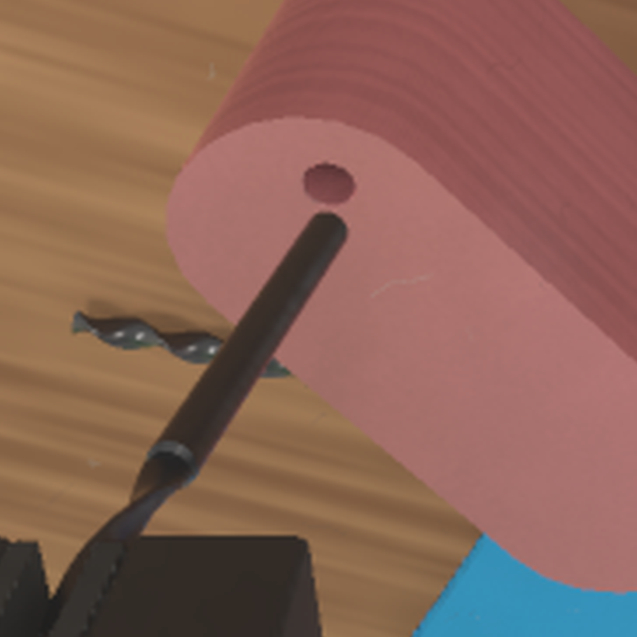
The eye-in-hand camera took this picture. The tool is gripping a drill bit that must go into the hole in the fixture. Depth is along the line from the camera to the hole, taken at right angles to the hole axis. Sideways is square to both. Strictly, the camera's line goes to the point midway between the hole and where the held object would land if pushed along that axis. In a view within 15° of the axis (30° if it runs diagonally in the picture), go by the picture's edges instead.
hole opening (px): [328, 185]
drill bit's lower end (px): [329, 228]
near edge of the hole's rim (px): [337, 167]
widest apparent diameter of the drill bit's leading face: 43 px
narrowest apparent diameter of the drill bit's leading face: 38 px
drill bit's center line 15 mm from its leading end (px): [232, 374]

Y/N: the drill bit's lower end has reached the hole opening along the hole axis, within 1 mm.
no
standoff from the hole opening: 10 mm
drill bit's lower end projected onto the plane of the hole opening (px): [373, 129]
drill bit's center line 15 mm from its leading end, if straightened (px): [249, 407]

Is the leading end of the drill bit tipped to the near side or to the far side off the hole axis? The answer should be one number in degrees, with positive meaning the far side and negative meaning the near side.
+7.7

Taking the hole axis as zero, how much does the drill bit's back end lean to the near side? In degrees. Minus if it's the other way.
+7.7

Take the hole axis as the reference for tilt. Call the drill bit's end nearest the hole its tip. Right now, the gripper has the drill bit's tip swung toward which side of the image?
Right

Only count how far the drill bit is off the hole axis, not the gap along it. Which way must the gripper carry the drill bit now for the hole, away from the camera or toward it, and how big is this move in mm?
Away from the camera, 7 mm.

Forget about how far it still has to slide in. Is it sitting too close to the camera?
Yes
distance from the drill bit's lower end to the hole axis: 8 mm
